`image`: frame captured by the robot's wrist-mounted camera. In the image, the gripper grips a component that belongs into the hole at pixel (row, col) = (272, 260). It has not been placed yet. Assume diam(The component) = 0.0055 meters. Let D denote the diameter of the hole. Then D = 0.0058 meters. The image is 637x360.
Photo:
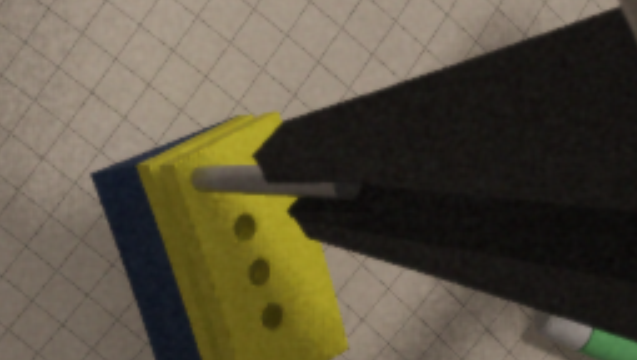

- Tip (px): (202, 178)
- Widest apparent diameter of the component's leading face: 27 px
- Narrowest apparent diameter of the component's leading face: 23 px
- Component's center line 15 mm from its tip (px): (234, 179)
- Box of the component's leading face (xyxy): [190, 165, 214, 192]
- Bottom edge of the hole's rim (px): (258, 286)
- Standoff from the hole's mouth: 1.4 mm
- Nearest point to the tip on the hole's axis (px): (263, 273)
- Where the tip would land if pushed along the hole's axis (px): (199, 178)
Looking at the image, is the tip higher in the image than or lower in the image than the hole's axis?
Higher
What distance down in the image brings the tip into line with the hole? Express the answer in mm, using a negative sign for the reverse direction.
18.2
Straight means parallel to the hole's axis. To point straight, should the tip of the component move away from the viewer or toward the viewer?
toward
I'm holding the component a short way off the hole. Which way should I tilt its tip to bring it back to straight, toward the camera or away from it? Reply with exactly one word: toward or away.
toward
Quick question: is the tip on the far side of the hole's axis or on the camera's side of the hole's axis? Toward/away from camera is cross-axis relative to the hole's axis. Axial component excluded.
Camera's side
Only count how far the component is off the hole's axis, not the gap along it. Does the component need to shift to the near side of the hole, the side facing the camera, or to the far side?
far
